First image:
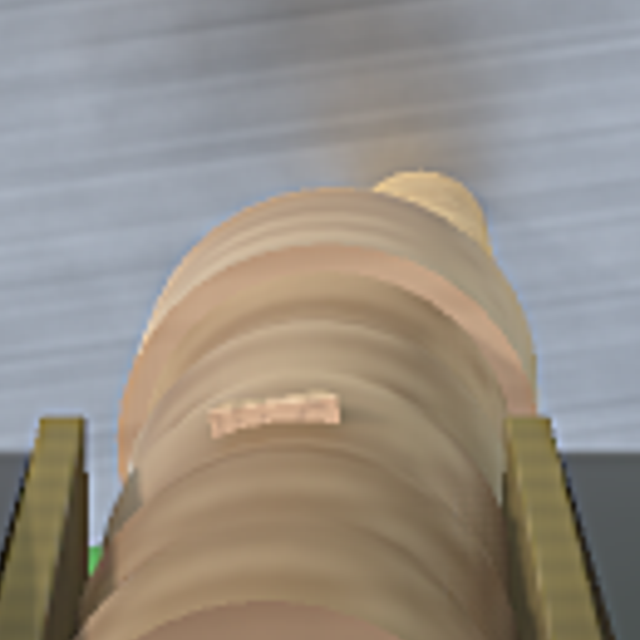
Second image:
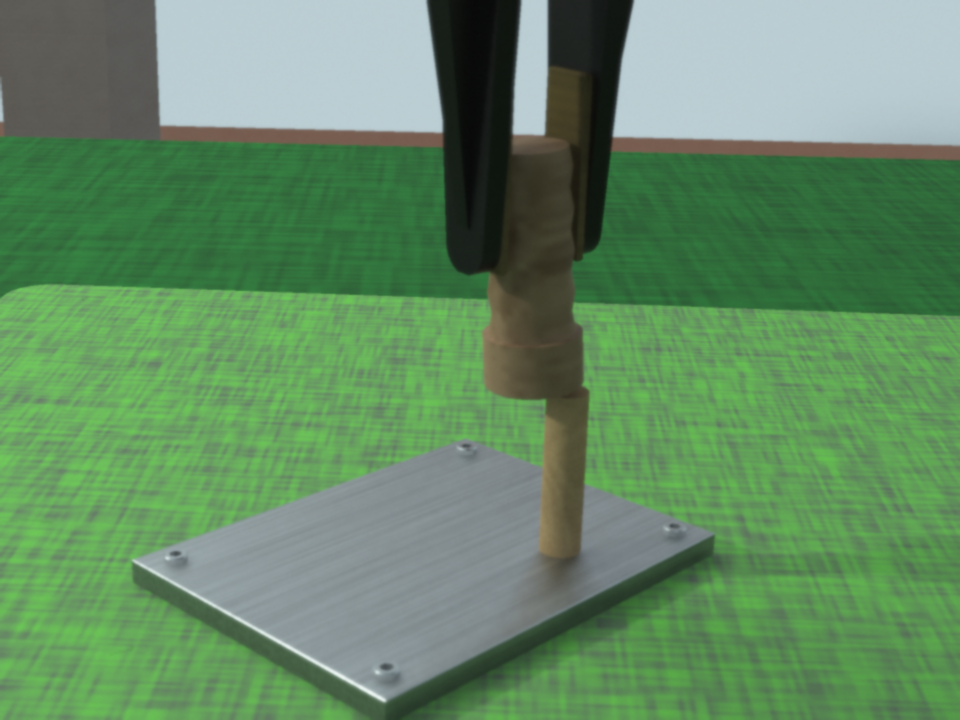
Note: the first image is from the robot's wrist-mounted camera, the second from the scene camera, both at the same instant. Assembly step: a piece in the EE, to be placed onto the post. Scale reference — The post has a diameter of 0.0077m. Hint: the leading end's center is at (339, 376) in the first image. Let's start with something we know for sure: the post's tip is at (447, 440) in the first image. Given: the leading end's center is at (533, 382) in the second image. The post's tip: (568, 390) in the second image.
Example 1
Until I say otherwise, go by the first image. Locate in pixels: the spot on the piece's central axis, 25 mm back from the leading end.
(306, 594)
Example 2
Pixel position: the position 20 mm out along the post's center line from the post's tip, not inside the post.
(474, 631)
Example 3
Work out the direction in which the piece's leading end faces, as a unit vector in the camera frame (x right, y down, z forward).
[0.06, -0.18, 0.98]
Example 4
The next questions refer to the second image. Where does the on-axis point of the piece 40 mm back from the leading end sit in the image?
(527, 160)
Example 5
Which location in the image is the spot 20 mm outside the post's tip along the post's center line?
(573, 282)
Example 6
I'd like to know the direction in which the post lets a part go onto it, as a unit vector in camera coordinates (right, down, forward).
[-0.03, 0.95, 0.32]
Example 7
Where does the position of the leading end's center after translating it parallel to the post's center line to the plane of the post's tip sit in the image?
(533, 390)
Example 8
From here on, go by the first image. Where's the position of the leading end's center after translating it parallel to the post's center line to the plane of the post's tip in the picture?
(338, 365)
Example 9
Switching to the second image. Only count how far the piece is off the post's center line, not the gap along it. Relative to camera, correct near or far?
Far
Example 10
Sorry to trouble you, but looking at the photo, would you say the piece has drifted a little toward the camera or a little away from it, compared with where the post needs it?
toward
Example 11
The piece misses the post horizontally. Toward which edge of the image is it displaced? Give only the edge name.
left
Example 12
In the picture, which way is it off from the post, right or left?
left
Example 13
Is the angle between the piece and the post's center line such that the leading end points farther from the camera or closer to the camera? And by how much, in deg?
Farther, 1.0°
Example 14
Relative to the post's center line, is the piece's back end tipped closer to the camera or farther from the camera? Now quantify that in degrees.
Closer, 1.0°
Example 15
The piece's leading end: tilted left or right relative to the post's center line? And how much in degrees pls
Right, 3.9°
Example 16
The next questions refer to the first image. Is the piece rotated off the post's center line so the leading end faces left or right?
Right
